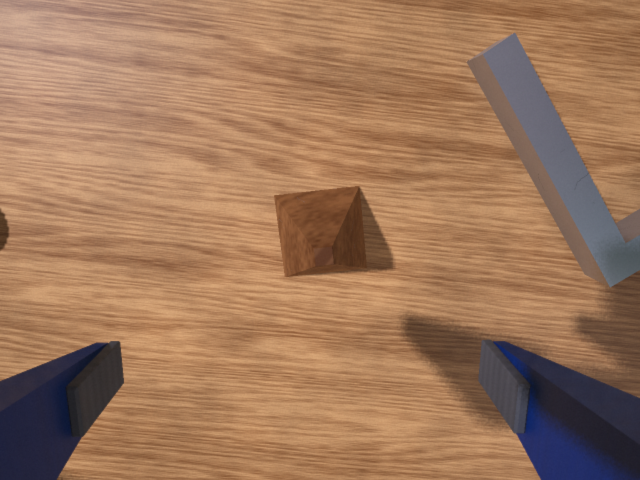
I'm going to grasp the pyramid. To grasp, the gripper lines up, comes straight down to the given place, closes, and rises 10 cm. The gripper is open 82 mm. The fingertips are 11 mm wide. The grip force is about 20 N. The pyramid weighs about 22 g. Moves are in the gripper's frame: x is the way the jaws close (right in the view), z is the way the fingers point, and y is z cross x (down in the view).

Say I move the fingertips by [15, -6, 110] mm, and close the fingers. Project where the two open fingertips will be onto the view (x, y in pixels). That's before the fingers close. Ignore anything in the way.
[249, 235] and [427, 236]

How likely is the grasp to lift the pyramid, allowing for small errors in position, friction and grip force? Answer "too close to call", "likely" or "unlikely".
likely
